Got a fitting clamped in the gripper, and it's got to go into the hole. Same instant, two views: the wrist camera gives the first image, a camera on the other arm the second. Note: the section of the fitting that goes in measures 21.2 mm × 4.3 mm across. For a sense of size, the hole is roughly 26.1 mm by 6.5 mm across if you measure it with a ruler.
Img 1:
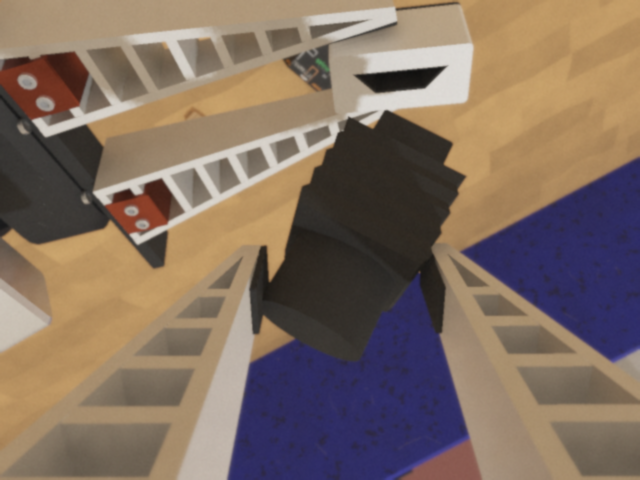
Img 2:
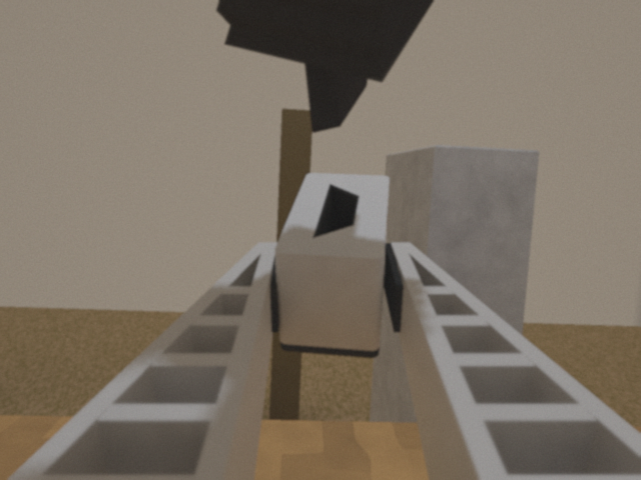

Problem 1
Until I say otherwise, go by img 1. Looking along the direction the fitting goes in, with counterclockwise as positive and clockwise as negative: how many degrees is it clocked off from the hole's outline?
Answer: -19°

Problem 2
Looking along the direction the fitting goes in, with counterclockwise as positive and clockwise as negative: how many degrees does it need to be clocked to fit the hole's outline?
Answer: 19°

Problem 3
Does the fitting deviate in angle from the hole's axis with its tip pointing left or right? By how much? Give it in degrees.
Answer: 26° right

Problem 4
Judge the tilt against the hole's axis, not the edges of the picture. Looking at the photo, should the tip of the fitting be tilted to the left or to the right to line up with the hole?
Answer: To the left.

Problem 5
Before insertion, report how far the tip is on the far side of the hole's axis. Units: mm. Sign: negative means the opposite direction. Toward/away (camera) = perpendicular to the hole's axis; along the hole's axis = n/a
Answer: 1.0

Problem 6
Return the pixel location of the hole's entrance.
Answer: (400, 80)

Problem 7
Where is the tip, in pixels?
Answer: (417, 130)

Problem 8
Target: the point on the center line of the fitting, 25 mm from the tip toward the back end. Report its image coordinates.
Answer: (383, 191)

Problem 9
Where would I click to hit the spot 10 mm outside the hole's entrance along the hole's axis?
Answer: (403, 101)

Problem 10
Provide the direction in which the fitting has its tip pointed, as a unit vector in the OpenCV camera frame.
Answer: [0.44, -0.73, 0.52]

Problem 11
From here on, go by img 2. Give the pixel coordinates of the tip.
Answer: (344, 103)

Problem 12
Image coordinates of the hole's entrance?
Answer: (339, 208)

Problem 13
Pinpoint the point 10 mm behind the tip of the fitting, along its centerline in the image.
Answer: (342, 62)

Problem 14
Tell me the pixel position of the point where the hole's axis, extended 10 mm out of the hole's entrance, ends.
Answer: (339, 166)

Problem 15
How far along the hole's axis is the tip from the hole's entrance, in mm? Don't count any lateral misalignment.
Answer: 22.6 mm

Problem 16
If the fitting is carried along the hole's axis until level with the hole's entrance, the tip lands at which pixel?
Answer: (343, 204)

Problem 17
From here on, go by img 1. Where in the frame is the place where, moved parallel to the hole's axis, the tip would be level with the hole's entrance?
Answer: (409, 81)
